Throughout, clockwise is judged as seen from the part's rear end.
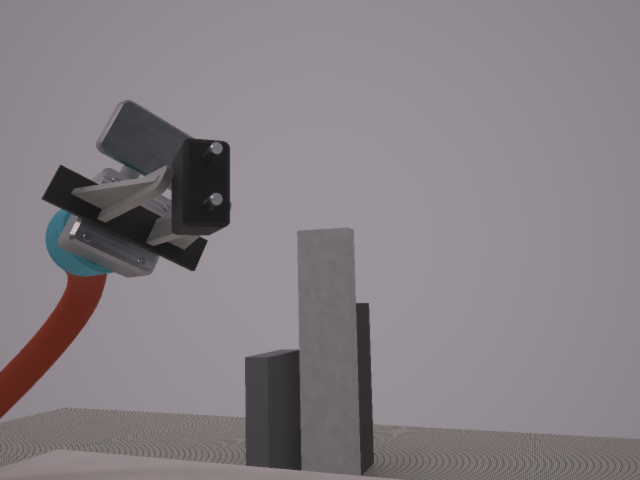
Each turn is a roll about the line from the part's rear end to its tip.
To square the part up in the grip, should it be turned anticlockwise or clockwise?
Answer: Anticlockwise

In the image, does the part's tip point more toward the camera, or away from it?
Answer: Toward
